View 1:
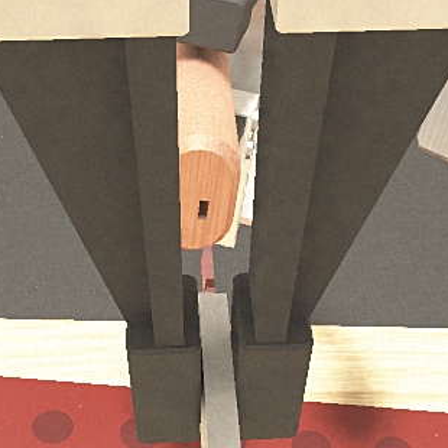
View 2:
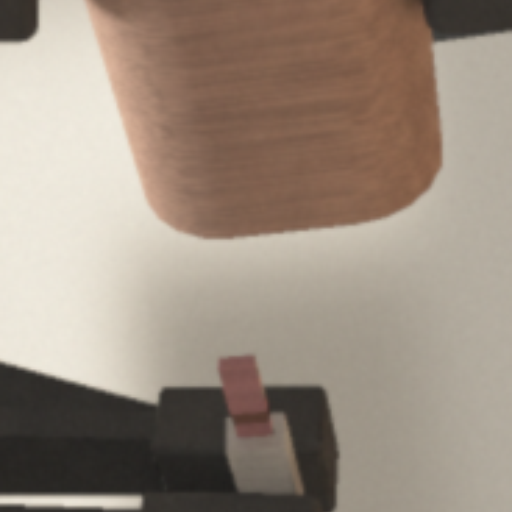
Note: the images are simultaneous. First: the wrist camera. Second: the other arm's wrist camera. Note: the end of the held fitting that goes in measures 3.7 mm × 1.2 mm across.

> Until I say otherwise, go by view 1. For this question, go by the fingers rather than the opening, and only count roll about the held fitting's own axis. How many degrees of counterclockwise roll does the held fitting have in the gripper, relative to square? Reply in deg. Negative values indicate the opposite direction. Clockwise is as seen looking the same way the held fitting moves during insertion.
-6

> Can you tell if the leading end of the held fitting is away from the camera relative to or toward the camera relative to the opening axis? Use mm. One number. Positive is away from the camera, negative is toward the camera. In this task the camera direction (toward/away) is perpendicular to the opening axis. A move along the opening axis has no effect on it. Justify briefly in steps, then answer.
View 1: leading end at [206, 253], opening at [203, 210]
View 2: leading end at [235, 360], opening at [313, 187]
Let g be the gap along the axis, d the offset away from view 1's camera, and s the offset to the right in view 1
s ≈ 0.0 mm
In view 1 it looks 6.5 mm out along the axis: 0.61 g + 0.79 d = 6.5
In view 2 it looks -10.6 mm across the axis (right is positive): 0.97 d - 0.26 s = -10.6
Solving: g = 24.8 mm, d = -10.9 mm
=> -10.9

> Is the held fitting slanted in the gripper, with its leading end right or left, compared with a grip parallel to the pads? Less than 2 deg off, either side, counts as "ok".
ok

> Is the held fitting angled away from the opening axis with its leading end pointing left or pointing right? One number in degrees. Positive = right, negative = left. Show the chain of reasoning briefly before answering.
Leading end at [206, 253]
30 mm back along its center line: [217, 401]
If it were straight, that would be at [216, 402]
The difference has a component of 0.4 px right
At about 7.4 px/mm, that's 0.4 / 7.4 = 0.1 mm
Its rear end leans asin(0.1 / 30) = 0° that way
=> 0

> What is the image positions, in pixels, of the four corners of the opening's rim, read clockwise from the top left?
[199, 200], [209, 200], [206, 219], [197, 219]

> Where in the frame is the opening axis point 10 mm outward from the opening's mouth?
[205, 245]

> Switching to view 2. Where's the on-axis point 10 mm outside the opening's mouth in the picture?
[328, 264]

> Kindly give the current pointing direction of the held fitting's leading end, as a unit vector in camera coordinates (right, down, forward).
[-0.20, -0.73, -0.66]

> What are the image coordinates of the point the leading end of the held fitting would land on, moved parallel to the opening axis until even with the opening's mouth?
[187, 186]

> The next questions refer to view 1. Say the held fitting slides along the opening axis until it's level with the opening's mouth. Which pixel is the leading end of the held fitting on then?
[199, 158]
